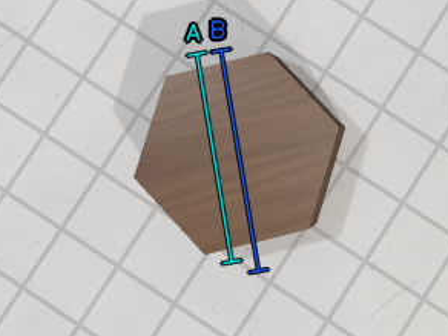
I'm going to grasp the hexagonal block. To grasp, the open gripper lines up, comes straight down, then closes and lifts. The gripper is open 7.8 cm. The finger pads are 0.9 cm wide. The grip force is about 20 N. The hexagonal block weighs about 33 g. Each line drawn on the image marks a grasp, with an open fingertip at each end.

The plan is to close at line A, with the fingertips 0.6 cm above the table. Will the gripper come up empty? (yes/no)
no
